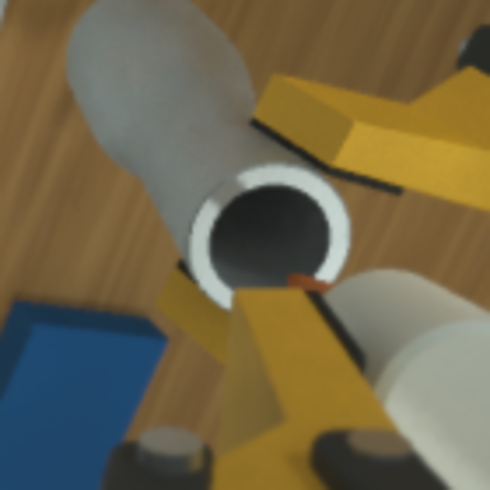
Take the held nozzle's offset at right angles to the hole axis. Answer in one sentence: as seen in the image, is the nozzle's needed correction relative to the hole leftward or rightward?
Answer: Its needed correction is leftward.
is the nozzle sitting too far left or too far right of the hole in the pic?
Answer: too far right
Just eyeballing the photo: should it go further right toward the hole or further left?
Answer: It should go further left.
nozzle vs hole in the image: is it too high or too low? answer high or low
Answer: low
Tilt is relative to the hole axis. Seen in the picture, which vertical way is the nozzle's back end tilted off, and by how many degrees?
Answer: Up, 13°
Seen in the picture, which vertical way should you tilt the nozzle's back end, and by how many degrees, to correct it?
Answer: Down, 13°
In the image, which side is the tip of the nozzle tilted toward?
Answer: Right
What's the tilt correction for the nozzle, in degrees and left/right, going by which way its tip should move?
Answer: 5° left
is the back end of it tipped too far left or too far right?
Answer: left
